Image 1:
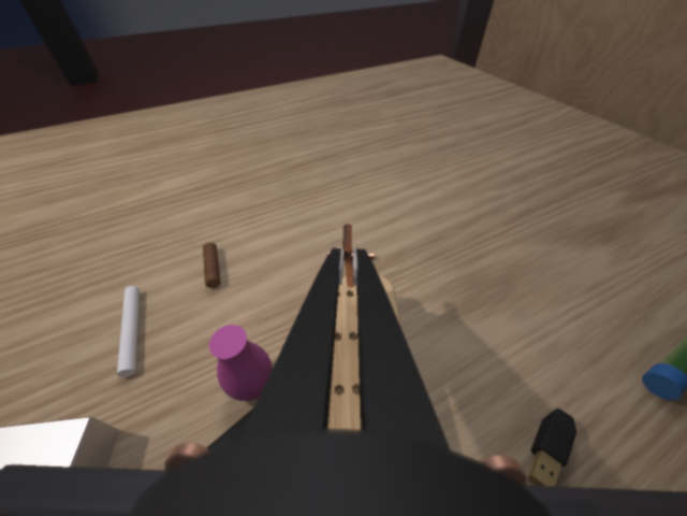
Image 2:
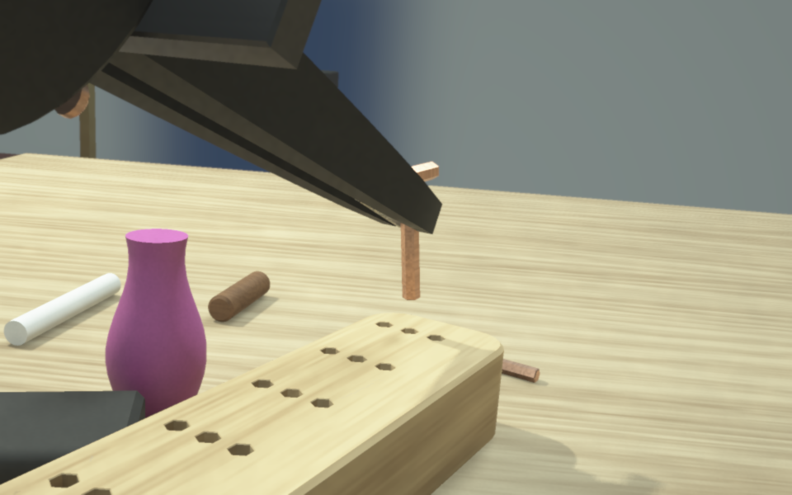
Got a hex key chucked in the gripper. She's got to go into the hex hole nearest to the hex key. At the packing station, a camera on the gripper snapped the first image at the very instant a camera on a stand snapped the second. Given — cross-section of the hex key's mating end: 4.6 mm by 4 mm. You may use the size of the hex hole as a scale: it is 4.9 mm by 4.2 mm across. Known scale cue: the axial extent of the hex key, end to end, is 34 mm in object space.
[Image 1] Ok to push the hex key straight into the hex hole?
No. Swing the hex key's back end 4° right and 3° away from the camera, pivoting on its lower end. Twist it 4° counterclockwise, as seen from its back end. Move the hex key 1 mm away from the camera. Then guide it straight in.
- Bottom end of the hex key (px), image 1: (351, 284)
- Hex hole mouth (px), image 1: (350, 293)
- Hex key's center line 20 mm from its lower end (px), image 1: (348, 260)
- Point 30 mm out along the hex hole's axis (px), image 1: (351, 256)
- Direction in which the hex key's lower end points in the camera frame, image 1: [0.08, 0.63, 0.77]
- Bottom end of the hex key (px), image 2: (411, 298)
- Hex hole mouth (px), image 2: (409, 330)
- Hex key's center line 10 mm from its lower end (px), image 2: (410, 260)
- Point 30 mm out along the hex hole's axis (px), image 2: (418, 218)
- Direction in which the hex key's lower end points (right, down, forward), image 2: [0.02, 0.97, 0.24]
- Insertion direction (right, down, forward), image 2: [-0.07, 0.97, 0.24]
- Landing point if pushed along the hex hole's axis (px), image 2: (408, 331)
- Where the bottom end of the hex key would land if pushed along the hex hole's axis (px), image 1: (350, 294)
